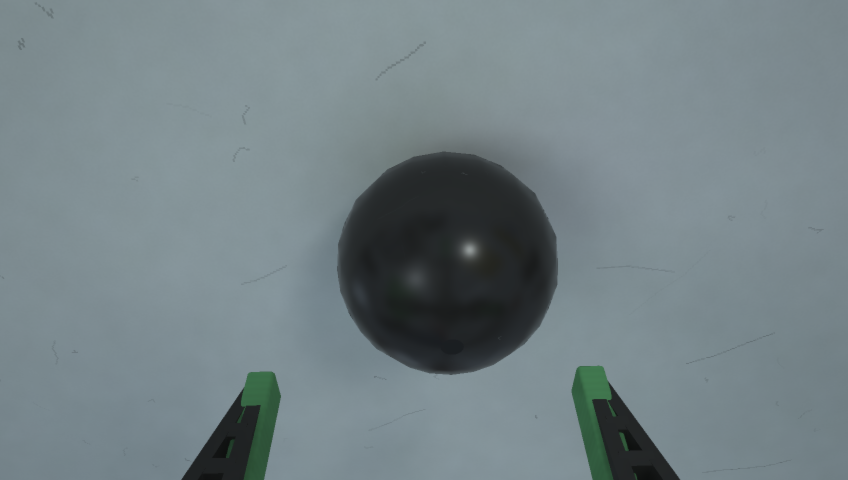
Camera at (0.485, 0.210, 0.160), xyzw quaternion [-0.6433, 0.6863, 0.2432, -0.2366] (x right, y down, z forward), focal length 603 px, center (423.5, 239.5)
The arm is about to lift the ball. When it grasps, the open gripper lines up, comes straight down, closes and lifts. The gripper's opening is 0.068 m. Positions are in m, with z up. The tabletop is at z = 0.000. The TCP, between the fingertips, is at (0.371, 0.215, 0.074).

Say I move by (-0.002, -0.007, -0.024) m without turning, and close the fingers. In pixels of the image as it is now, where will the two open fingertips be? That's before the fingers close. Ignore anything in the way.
(323, 313) and (581, 308)

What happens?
It slips out of the fingers as they lift.
